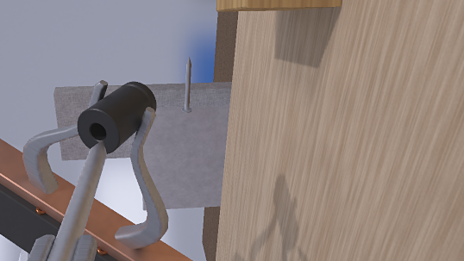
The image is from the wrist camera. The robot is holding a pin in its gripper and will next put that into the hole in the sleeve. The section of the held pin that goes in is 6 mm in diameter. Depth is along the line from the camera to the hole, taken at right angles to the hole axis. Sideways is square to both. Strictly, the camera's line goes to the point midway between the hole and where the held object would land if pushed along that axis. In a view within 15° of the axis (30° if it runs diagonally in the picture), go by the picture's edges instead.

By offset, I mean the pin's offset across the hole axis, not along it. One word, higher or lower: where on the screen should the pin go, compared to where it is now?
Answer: higher
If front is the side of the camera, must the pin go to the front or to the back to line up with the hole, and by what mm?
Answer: To the back, 3 mm.
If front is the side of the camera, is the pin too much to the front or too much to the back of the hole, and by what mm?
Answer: Too much to the front, 3 mm.
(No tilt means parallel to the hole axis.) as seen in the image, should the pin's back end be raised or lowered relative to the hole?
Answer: it should be raised.
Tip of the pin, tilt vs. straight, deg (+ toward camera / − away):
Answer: -17°
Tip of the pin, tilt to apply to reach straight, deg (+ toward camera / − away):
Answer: 17°
